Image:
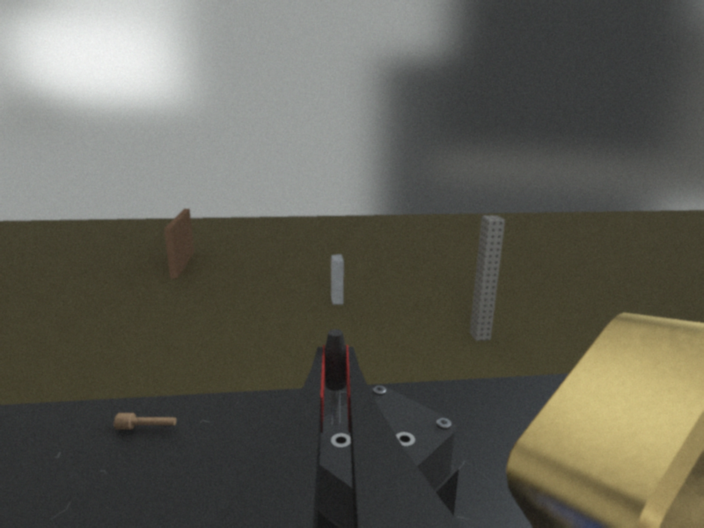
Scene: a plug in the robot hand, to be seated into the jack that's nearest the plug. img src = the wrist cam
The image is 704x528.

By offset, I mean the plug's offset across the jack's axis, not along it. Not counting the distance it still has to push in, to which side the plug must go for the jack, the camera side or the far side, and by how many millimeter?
To the camera side, 2.5 mm.

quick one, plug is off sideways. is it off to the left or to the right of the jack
to the left

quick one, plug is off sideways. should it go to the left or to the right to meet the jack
to the right
